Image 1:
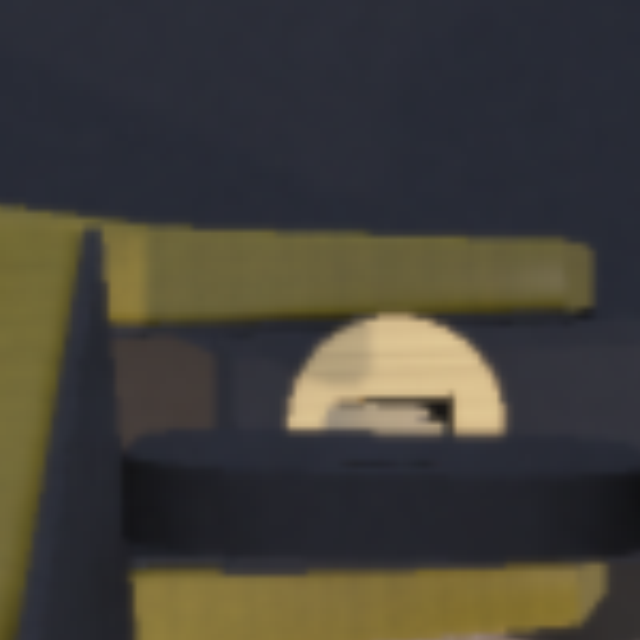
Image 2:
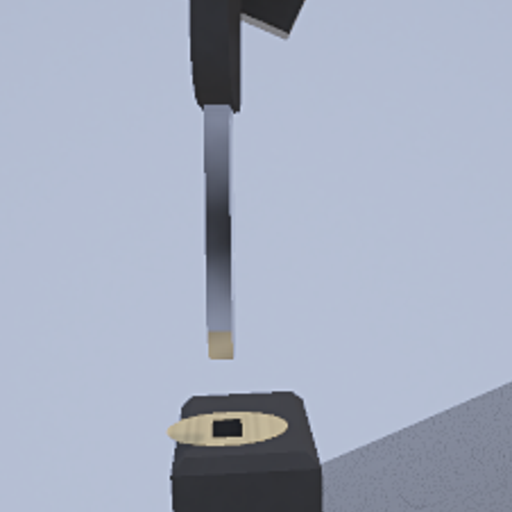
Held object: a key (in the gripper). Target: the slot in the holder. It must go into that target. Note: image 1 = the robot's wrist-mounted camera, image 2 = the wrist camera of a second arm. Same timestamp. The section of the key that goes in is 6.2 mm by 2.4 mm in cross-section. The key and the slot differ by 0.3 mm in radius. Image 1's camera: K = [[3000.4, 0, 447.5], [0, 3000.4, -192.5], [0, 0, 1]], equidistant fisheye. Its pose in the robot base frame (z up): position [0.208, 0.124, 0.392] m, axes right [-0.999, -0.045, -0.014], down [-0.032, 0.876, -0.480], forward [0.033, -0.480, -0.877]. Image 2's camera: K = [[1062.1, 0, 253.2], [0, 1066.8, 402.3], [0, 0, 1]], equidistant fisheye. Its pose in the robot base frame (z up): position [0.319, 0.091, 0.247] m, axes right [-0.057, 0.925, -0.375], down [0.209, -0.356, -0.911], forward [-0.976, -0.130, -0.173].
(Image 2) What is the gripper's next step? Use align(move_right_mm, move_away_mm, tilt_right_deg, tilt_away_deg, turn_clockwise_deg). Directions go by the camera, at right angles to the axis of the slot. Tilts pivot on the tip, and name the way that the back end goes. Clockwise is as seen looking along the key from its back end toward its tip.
align(0.1, 0.0, -2, -5, -4)
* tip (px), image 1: x=384, y=427
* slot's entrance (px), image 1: x=395, y=423
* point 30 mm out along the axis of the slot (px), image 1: x=340, y=448
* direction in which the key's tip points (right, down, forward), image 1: [-0.02, 0.13, 0.99]
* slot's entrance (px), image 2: x=227, y=428
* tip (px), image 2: x=222, y=358
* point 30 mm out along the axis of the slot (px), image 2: x=210, y=125
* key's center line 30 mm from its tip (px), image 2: x=218, y=54
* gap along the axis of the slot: 7.1 mm
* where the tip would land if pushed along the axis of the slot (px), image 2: x=226, y=428
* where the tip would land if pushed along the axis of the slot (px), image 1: x=395, y=421
